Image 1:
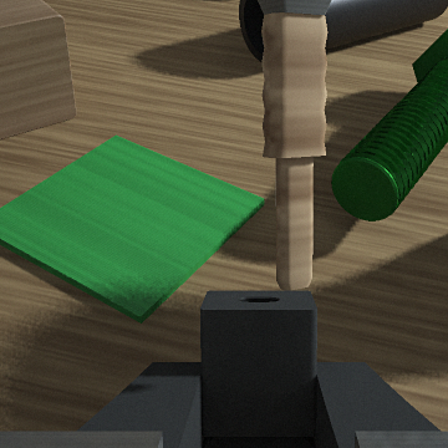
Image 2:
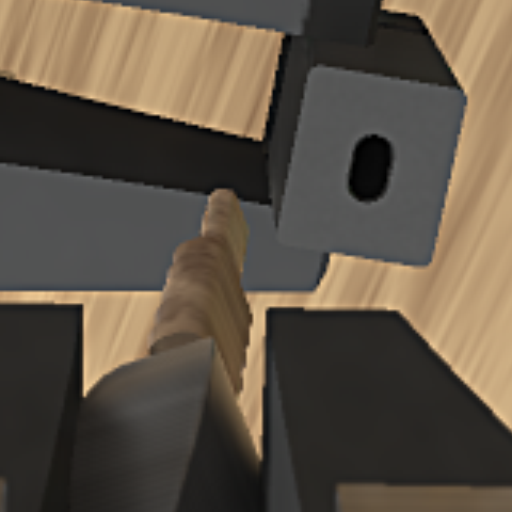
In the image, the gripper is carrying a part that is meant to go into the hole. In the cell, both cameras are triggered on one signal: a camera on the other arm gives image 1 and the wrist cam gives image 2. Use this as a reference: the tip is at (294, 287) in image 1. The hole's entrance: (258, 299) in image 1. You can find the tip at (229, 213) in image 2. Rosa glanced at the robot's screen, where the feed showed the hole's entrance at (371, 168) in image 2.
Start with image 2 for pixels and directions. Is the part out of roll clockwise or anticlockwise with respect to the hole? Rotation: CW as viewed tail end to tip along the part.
anticlockwise

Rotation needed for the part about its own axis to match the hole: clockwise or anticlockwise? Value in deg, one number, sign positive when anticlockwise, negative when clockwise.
-30

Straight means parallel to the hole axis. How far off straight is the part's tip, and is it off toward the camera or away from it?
3°, away from the camera

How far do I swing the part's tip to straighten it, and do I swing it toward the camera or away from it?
3°, toward the camera

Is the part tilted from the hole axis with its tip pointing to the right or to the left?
right

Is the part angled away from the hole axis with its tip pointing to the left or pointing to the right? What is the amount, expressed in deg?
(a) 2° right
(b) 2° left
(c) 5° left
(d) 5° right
d
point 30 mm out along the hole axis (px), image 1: (258, 62)
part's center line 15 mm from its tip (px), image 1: (294, 154)
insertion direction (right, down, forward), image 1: [0.00, 1.00, 0.10]
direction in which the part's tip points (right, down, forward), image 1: [0.01, 0.98, 0.20]
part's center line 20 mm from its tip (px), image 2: (205, 321)
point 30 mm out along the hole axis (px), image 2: (428, 342)
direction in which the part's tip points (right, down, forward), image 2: [0.10, -0.19, 0.98]
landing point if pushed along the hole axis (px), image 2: (228, 196)
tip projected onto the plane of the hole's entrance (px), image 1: (294, 317)
